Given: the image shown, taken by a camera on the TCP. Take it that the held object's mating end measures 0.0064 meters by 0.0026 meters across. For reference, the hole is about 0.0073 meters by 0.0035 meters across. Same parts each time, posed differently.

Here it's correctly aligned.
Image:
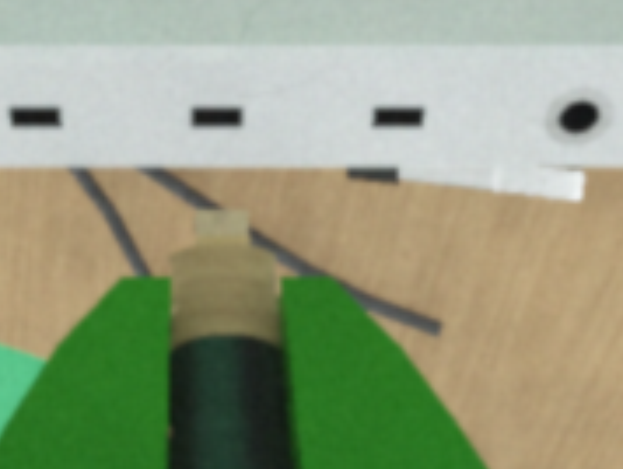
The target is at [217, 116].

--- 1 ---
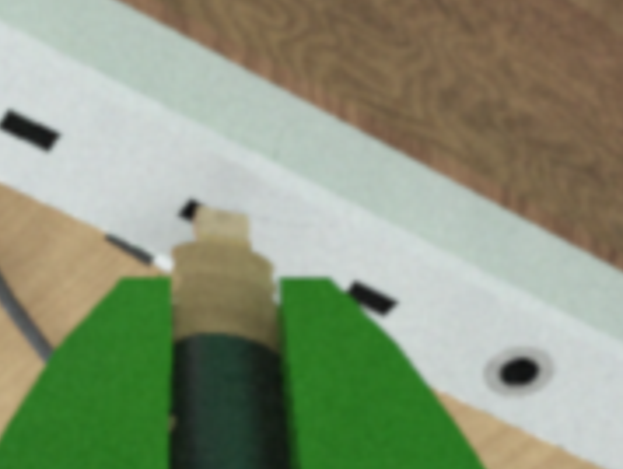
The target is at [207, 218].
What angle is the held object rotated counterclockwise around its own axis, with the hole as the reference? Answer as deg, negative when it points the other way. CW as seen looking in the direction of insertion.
+18

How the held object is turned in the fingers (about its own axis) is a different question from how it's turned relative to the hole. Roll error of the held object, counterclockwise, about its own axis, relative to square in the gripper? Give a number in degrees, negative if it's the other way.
-14

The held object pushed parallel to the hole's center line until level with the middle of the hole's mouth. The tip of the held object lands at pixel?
[220, 205]

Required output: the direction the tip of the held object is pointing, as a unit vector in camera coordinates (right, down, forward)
[-0.01, -0.47, 0.88]

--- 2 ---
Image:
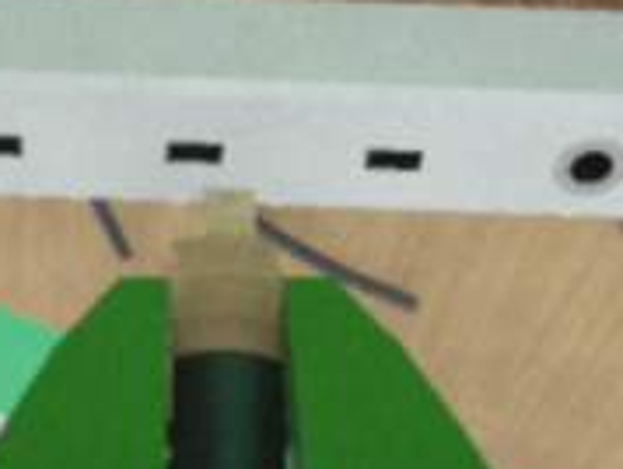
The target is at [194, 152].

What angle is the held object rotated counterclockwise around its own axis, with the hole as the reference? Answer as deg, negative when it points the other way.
0

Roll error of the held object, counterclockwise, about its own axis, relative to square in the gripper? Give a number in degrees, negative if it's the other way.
-3

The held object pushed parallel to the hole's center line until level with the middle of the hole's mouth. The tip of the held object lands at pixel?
[226, 152]

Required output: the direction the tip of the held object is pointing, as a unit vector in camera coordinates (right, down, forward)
[0.02, -0.68, 0.74]

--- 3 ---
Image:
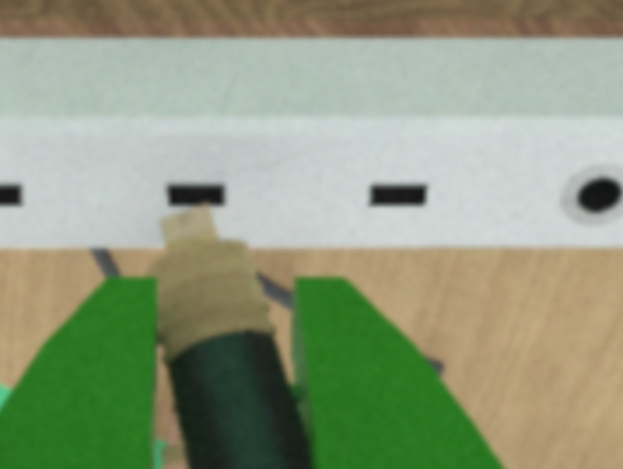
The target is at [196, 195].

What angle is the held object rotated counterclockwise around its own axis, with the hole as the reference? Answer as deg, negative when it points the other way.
+12

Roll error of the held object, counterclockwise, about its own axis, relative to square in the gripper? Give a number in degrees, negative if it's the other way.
+12

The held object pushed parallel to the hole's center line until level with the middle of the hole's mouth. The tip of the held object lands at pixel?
[185, 198]

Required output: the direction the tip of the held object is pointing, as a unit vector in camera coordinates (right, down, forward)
[-0.18, -0.47, 0.86]

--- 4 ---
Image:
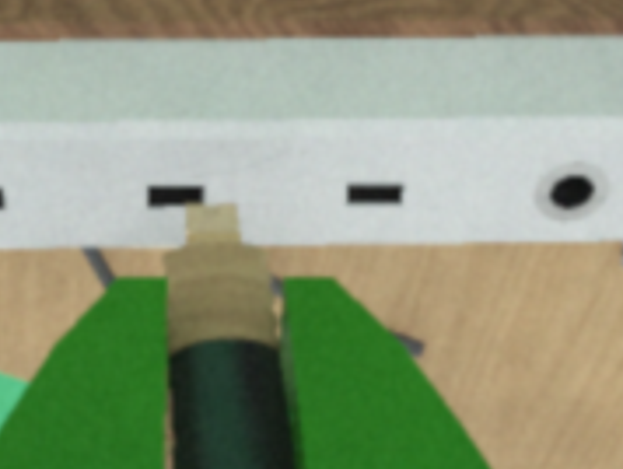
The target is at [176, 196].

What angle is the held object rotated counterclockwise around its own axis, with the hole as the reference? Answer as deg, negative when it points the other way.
0

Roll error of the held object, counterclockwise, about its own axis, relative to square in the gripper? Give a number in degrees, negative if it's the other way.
0

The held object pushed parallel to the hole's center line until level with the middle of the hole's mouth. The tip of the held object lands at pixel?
[209, 184]

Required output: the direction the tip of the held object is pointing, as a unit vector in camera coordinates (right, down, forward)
[-0.05, -0.53, 0.85]

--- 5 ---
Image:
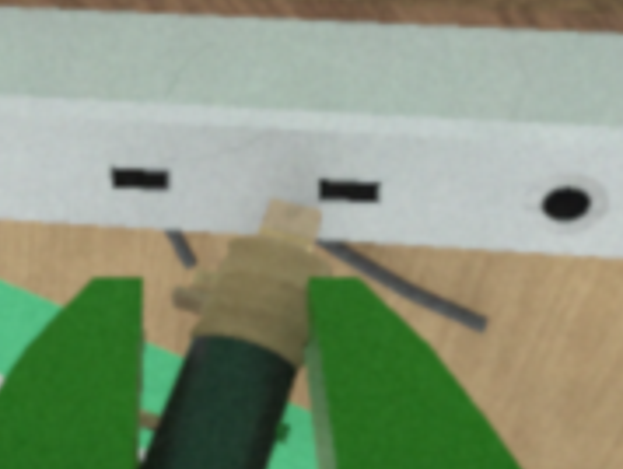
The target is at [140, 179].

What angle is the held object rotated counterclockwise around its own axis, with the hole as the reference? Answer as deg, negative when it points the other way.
-1

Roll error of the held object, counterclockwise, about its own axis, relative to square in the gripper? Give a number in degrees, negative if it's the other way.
+1

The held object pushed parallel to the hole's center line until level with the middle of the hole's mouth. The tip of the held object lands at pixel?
[296, 206]

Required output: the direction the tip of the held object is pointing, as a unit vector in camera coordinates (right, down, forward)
[0.32, -0.54, 0.78]

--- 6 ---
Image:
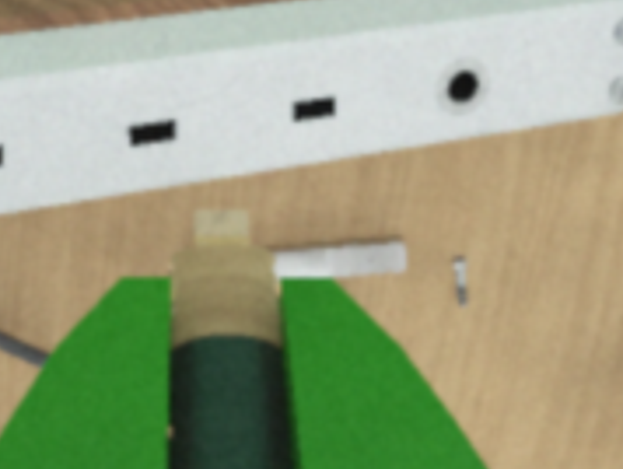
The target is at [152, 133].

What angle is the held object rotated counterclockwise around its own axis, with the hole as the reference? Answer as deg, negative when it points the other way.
+1

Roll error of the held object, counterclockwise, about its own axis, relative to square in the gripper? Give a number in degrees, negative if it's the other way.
+1

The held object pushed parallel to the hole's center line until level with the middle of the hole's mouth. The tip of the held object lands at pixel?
[160, 128]

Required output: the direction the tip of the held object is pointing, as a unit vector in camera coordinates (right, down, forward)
[-0.01, -0.47, 0.88]
